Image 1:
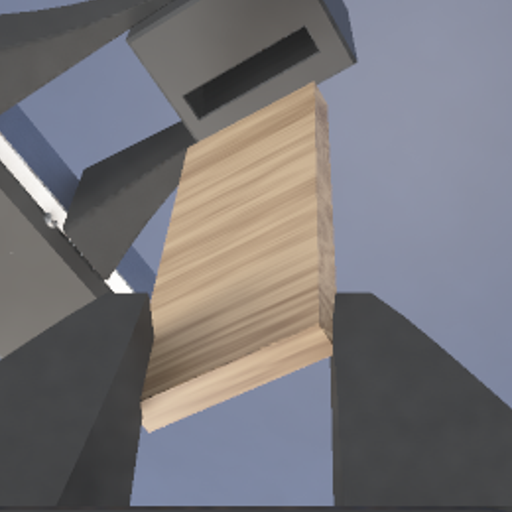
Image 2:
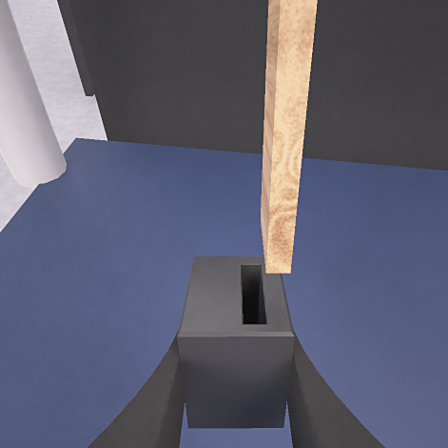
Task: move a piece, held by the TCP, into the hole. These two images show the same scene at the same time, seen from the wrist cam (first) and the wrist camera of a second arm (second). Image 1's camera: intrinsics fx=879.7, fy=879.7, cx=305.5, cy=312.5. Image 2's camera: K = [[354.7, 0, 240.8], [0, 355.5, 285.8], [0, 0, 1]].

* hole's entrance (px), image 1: x=250, y=74
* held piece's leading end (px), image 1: x=256, y=126
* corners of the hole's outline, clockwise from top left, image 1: x=183, y=96, x=305, y=26, x=319, y=51, x=199, y=119
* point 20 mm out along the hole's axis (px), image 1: x=248, y=104
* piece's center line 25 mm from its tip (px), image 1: x=251, y=172
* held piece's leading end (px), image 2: x=273, y=242
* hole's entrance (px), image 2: x=252, y=290
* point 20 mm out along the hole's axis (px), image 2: x=254, y=239
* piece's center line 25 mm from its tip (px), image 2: x=278, y=164
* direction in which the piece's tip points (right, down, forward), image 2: [0.00, 0.82, 0.57]
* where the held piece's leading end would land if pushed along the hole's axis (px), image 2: x=270, y=292
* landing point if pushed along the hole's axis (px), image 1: x=258, y=95

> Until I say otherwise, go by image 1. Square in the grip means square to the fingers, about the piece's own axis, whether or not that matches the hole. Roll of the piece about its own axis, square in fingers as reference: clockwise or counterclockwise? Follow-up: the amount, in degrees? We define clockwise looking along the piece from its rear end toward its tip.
counterclockwise, 29°

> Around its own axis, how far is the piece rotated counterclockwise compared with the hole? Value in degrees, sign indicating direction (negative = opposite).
-1

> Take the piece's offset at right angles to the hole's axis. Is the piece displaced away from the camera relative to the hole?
Yes

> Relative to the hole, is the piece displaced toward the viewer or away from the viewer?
Away from the viewer

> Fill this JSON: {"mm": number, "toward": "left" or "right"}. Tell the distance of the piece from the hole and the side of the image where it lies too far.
{"mm": 2, "toward": "right"}

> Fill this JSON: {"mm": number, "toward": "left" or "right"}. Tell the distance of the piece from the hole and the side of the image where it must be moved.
{"mm": 2, "toward": "left"}
